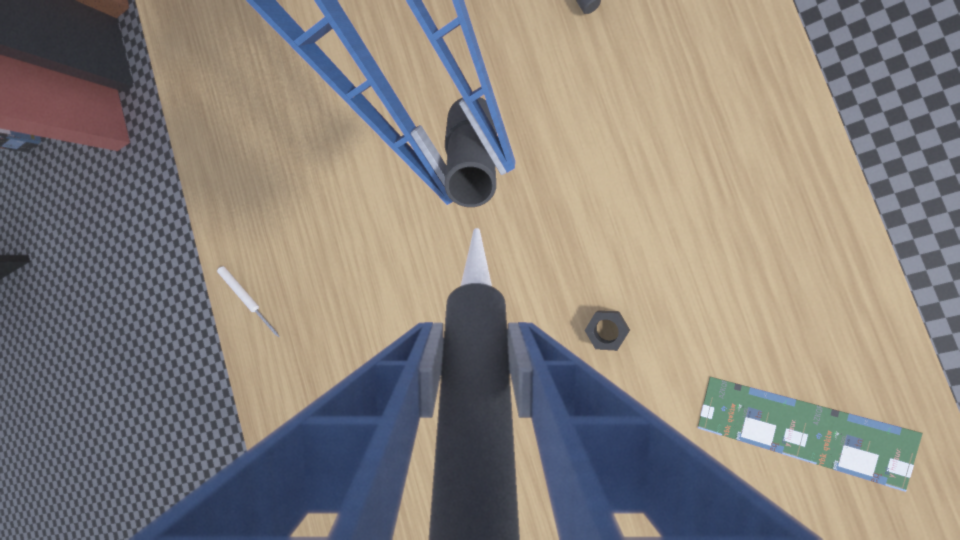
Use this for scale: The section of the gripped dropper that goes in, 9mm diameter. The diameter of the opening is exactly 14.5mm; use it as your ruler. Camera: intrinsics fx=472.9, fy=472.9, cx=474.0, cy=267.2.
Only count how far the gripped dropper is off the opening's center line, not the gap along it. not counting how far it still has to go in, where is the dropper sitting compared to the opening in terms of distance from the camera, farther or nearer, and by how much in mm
nearer, 1.8 mm
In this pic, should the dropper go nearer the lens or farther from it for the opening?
Farther
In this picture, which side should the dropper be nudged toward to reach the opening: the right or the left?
It should be nudged toward the left.
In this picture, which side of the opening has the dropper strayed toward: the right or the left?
It has strayed toward the right.
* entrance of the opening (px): [470, 186]
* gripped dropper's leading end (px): [476, 230]
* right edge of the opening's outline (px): [492, 186]
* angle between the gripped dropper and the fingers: 31°
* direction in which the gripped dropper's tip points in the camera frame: [0.01, -0.65, 0.76]
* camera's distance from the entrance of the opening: 15.9 cm
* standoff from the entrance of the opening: 27.8 mm
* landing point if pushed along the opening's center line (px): [476, 181]
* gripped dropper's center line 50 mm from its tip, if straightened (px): [477, 374]
